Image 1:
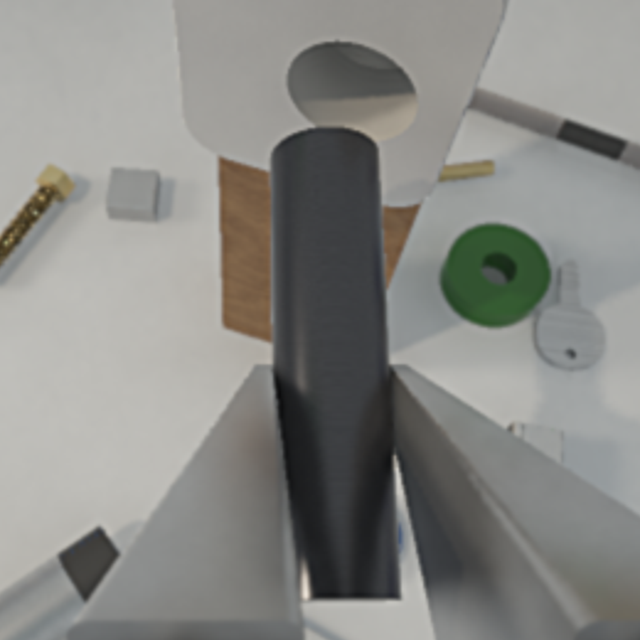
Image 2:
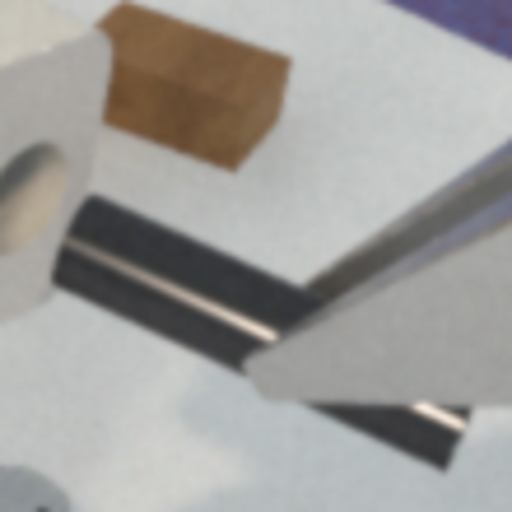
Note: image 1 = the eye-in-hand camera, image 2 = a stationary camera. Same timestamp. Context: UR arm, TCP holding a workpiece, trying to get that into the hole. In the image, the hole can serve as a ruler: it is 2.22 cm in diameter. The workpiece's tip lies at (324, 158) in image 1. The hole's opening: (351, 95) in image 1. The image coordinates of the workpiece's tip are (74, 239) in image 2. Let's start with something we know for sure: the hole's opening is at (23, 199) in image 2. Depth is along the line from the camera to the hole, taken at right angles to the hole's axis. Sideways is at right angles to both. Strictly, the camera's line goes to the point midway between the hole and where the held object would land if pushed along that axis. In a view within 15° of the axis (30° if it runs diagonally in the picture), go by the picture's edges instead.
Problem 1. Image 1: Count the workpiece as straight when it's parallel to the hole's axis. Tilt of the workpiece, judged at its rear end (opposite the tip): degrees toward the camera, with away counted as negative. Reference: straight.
-2°

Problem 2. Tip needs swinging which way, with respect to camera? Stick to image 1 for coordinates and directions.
Away from the camera.

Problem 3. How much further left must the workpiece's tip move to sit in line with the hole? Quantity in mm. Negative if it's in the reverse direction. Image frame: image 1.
-1

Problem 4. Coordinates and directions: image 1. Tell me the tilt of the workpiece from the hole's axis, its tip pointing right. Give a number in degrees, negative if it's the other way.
-19

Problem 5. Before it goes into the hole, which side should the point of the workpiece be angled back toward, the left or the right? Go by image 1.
It should be angled back toward the right.
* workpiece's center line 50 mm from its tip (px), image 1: (333, 467)
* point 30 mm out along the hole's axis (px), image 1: (295, 246)
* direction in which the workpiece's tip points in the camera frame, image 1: [0.00, -0.96, 0.27]
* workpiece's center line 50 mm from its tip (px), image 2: (355, 370)
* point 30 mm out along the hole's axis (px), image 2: (154, 286)
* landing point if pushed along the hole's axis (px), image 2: (20, 203)
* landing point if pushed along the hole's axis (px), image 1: (347, 96)
